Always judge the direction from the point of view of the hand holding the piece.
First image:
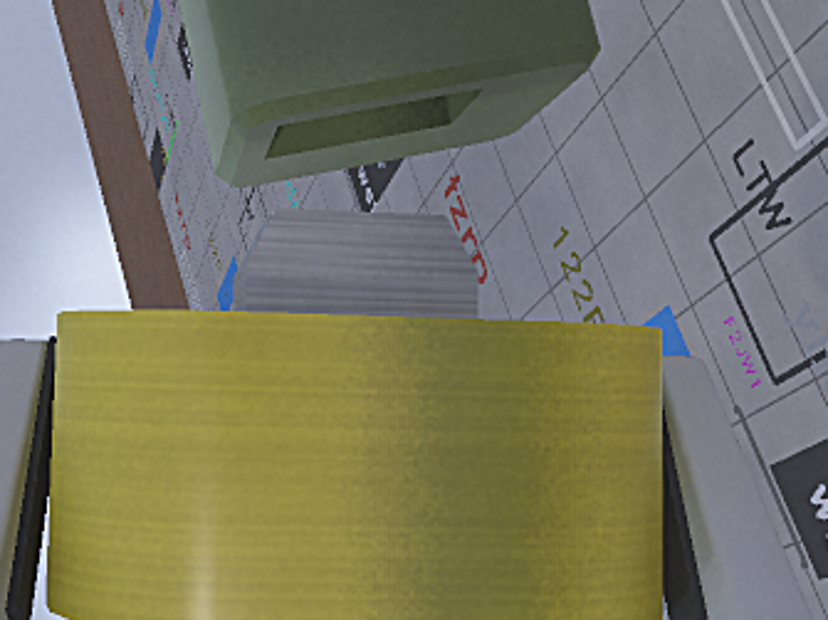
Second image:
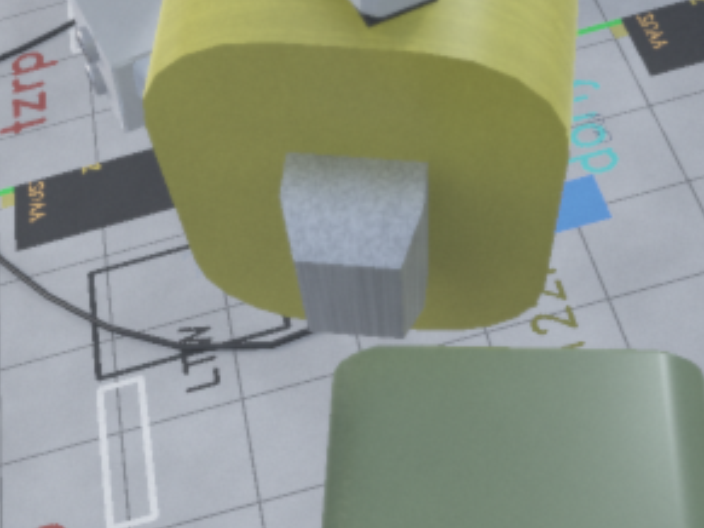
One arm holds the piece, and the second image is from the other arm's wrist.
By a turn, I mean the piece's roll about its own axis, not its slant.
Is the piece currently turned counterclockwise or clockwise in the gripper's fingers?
clockwise
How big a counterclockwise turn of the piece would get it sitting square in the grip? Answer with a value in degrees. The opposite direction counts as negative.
6
